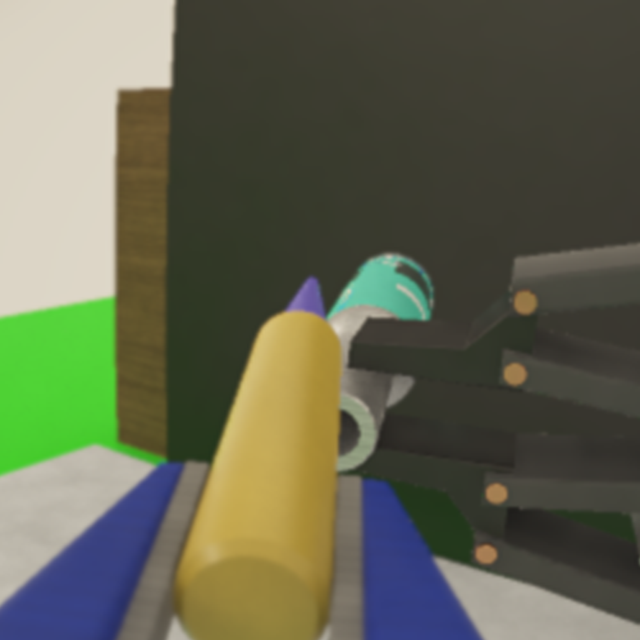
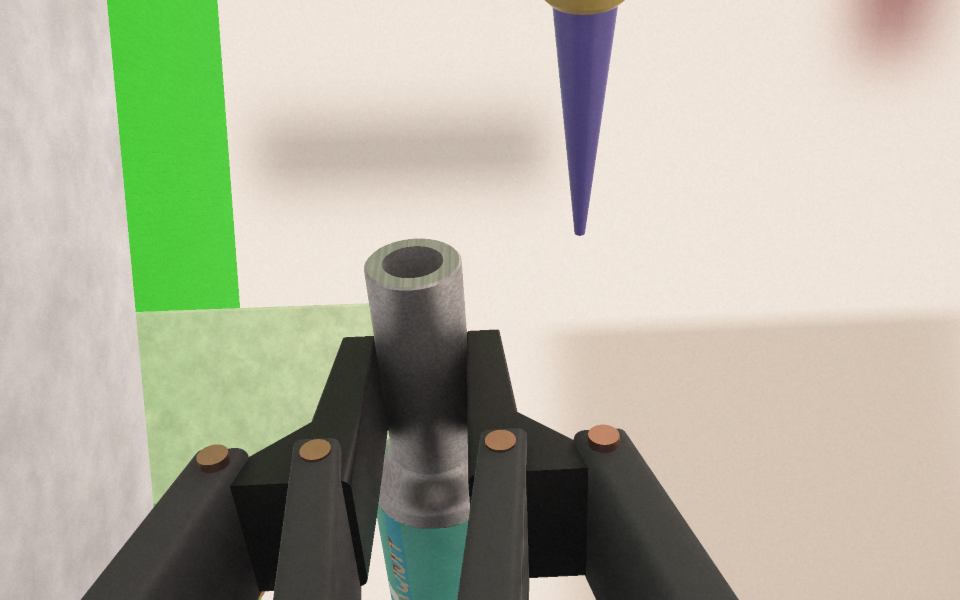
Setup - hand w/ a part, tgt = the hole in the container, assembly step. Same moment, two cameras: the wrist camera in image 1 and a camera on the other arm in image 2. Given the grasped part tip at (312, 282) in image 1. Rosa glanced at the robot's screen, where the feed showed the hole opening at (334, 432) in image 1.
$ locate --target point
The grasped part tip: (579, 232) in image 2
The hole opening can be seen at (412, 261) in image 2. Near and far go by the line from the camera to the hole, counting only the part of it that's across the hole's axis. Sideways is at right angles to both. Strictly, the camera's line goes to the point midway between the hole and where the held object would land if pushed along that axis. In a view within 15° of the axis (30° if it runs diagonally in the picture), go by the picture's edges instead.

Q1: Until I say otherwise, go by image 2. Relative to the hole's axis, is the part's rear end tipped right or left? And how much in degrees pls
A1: left, 1 deg

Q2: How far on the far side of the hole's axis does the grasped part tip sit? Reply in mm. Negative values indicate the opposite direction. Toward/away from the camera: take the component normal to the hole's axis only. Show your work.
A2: Image 2: tip at (579, 232), hole at (412, 261)
Image 1: tip at (312, 282), hole at (334, 432)
Let g be the gap along the axis, d the offset away from image 2's camera, and s the offset to the right in image 2
s ≈ 29.7 mm
In image 2 it looks 2.0 mm out along the axis: 0.86 g + 0.51 d - 0.06 s = 2.0
In image 1 it looks -14.8 mm across the axis (right is positive): -0.96 d - 0.27 s = -14.8
Solving: g = 0.2 mm, d = 7.1 mm
=> 7.1

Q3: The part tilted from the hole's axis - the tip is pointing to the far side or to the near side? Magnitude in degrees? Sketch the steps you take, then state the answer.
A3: Tip at (579, 232)
30 mm back along its center line: (583, 77)
If it were straight, that would be at (583, 67)
The difference has a component of 8.7 px to the near side
At about 2.18 px/mm, that's 8.7 / 2.18 = 4.0 mm
Its rear end leans asin(4.0 / 30) = 8° that way, so its tip points to the far side
=> far side, 8 deg
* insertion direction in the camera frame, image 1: [0.13, -0.27, 0.95]
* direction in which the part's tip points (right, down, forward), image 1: [0.00, -0.30, 0.95]
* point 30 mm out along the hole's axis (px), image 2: (393, 93)
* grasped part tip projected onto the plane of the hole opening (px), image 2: (579, 233)
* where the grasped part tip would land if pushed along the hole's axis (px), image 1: (312, 282)
